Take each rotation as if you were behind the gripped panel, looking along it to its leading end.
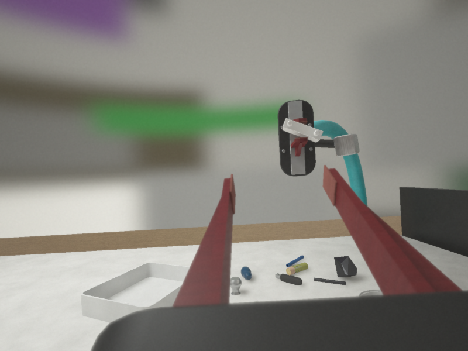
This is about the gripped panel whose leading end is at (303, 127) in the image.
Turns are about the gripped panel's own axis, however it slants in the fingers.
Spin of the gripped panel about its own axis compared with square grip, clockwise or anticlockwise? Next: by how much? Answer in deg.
24.6° anticlockwise
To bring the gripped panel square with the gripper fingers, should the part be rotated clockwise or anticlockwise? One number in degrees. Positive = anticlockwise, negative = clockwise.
-24.6
